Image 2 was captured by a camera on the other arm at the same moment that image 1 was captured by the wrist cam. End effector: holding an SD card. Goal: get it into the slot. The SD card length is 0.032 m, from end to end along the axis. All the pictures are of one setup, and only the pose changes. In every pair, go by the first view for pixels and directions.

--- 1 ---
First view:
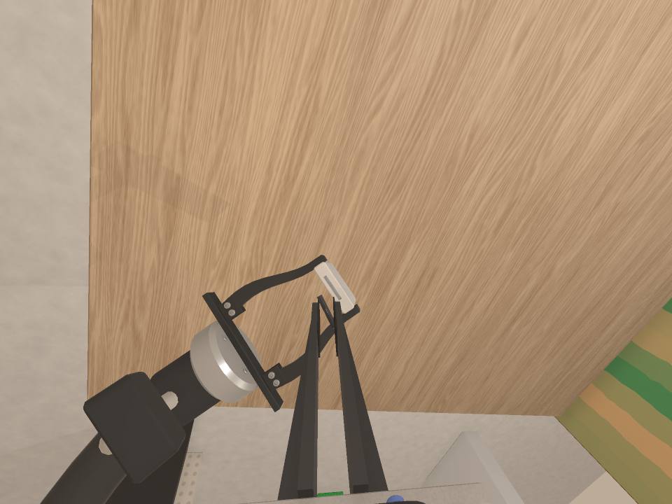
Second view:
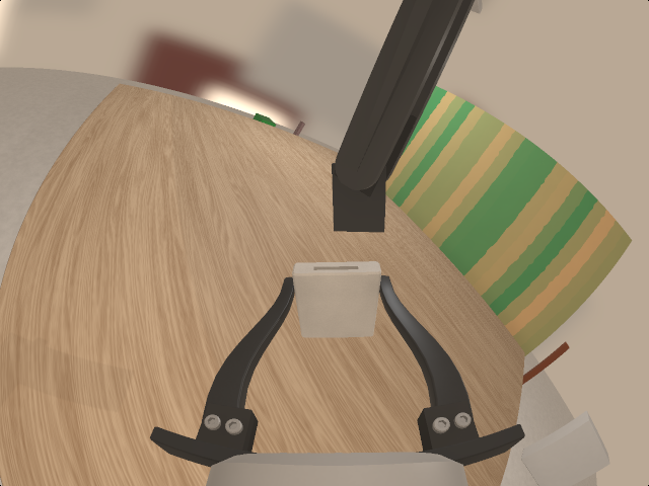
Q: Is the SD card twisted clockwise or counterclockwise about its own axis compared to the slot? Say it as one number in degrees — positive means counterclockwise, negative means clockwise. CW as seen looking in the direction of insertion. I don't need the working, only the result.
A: -7
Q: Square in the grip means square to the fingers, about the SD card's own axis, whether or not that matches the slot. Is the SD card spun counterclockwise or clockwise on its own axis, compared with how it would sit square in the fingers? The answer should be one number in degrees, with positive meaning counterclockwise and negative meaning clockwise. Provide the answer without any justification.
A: 24
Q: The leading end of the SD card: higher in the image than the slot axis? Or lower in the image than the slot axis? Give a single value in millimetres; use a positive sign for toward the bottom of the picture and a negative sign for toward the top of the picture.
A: 14
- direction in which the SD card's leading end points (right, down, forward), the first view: [-0.02, 0.11, 0.99]
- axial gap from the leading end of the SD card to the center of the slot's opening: 28 mm

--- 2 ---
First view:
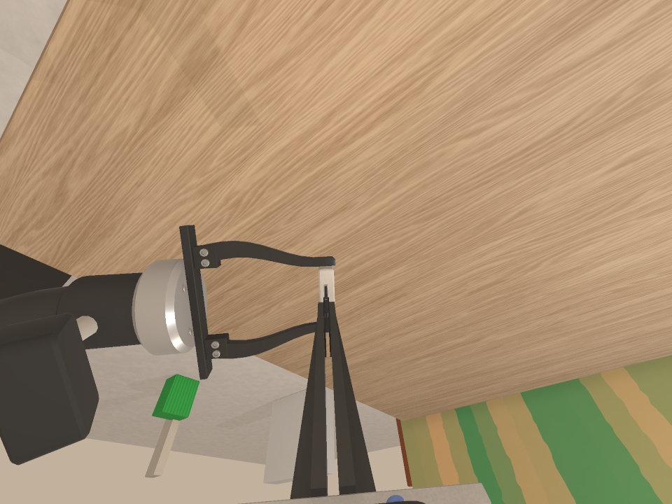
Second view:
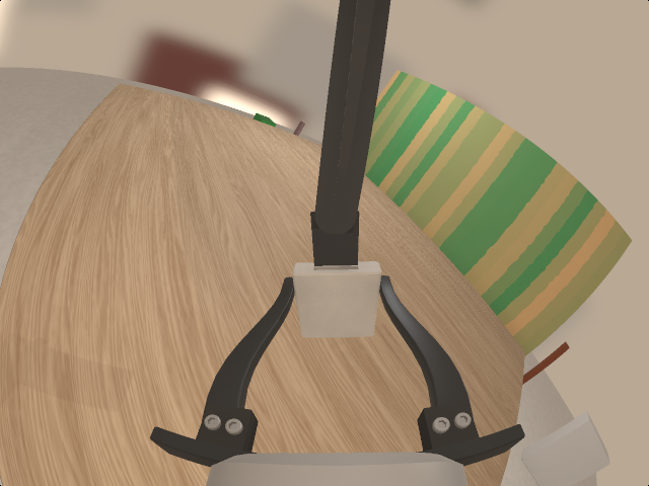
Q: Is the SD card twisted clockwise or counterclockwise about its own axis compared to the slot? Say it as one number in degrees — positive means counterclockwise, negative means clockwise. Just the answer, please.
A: 0
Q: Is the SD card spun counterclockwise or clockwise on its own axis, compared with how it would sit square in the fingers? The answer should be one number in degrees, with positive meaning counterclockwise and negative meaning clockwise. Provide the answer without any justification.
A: 0
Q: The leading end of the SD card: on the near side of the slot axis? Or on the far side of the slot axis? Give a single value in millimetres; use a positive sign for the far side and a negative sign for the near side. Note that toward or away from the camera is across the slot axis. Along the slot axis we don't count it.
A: 0
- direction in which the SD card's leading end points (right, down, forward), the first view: [-0.06, -0.18, 0.98]
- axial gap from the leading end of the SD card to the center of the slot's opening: 2 mm
